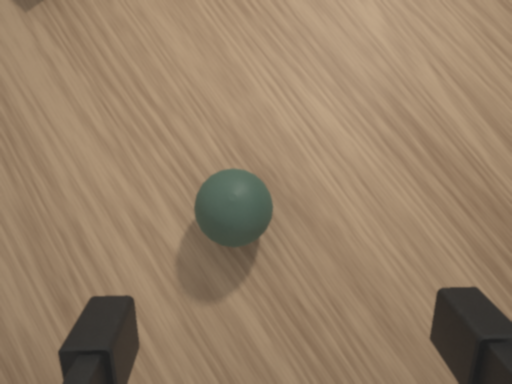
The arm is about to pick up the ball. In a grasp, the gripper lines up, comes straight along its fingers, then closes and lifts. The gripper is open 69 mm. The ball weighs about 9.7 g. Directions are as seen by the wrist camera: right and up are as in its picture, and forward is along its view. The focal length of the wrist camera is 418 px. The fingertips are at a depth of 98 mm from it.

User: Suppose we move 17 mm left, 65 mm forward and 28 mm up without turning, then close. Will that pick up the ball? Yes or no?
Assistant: Yes
